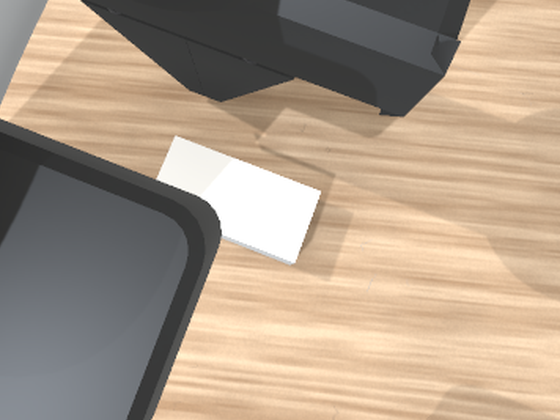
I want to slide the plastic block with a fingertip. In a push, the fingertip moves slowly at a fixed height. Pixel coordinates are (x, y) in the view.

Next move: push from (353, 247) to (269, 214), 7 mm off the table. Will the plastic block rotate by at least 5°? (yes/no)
no
